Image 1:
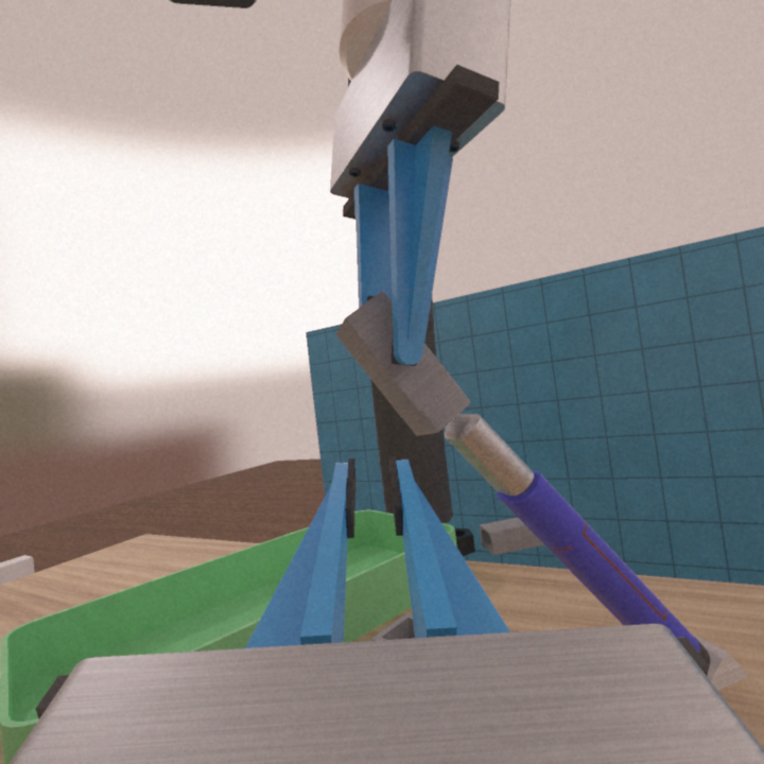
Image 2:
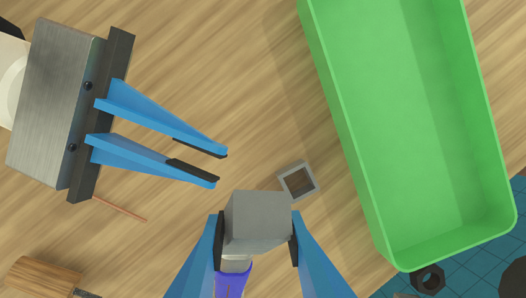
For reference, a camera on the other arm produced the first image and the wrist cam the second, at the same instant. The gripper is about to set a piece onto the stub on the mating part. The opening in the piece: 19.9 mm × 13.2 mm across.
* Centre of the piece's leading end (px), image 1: [442, 420]
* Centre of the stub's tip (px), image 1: [458, 422]
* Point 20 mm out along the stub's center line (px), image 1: [421, 384]
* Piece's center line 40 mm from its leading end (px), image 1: [374, 334]
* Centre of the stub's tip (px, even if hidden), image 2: [236, 245]
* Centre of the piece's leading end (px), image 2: [240, 236]
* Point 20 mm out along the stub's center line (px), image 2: [238, 233]
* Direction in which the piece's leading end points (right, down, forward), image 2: [-0.23, 0.40, 0.89]
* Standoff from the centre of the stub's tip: 4.5 mm
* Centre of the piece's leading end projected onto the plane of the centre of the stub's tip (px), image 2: [239, 239]
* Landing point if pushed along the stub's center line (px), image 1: [451, 428]
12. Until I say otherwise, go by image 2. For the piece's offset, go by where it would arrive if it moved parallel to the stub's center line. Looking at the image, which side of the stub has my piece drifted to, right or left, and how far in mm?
Right, 1.0 mm
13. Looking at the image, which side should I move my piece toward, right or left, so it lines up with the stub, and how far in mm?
Left, 1.0 mm
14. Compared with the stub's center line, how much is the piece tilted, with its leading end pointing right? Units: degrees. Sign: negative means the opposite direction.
-7
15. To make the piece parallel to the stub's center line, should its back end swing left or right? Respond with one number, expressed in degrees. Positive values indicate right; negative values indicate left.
-7
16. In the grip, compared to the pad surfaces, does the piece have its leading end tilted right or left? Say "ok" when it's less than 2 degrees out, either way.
Left
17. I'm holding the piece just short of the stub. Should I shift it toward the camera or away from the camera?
I should shift it toward the camera.
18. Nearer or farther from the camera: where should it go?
nearer
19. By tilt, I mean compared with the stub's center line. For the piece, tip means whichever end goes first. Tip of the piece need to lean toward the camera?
Yes
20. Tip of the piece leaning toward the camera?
No
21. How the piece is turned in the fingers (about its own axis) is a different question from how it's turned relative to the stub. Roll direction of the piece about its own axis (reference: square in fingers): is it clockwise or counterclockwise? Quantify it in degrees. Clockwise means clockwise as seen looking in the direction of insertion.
Clockwise, 1 degree
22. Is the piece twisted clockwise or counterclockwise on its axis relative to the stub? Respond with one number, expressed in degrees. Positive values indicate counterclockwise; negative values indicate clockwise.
2
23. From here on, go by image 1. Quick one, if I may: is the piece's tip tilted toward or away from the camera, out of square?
Toward
